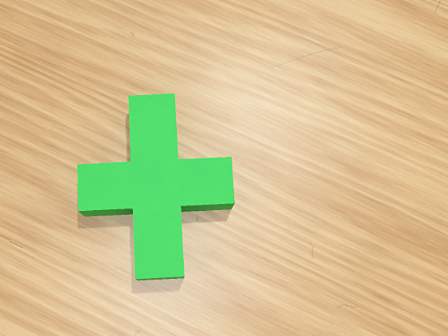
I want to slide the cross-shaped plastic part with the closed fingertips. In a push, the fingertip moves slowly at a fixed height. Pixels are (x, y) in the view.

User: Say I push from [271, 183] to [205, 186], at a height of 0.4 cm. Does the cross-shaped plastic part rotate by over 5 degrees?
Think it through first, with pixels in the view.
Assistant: In the view, it goes mostly left.
The center of mass is at [156, 187].
The push's line passes through the center of mass.
Pushing left, through the center of mass, slides it with almost no turn.
Answer: No.
